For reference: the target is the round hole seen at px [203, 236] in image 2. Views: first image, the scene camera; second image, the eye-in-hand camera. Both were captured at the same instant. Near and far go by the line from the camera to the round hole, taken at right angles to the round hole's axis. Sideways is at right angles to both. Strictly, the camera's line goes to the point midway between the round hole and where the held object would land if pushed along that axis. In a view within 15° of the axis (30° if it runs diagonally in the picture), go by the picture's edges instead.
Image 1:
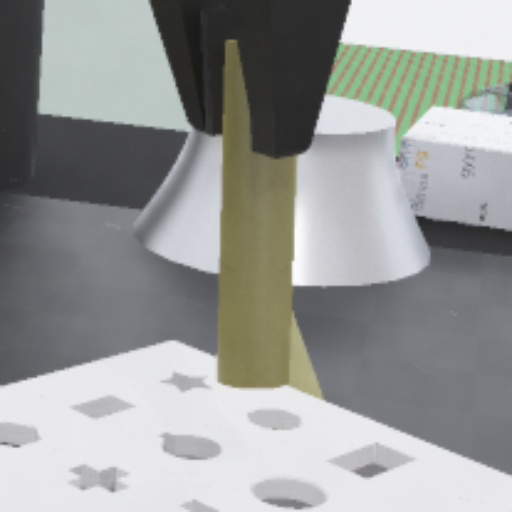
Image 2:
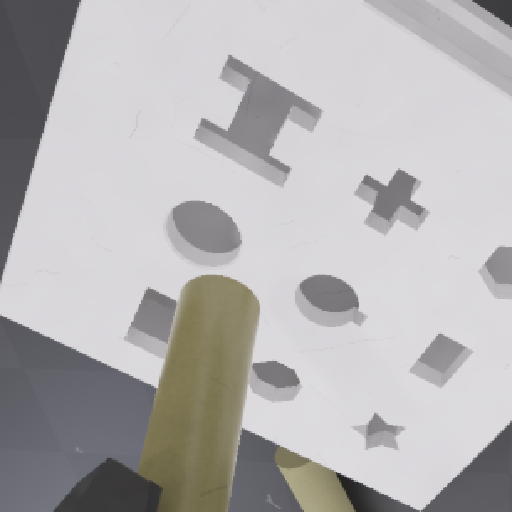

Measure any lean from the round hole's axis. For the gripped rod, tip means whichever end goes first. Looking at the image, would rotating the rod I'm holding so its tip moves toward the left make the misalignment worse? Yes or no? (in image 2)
Yes
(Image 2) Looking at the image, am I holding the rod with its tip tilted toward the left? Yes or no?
Yes
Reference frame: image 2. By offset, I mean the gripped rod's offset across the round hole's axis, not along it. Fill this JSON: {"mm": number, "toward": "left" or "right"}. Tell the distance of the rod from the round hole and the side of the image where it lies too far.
{"mm": 6.2, "toward": "right"}
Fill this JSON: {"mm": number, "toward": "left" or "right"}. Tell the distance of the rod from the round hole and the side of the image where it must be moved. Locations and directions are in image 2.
{"mm": 6.2, "toward": "left"}
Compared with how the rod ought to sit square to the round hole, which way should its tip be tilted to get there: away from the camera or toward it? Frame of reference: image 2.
Away from the camera
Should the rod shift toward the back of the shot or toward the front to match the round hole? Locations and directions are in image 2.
Toward the back
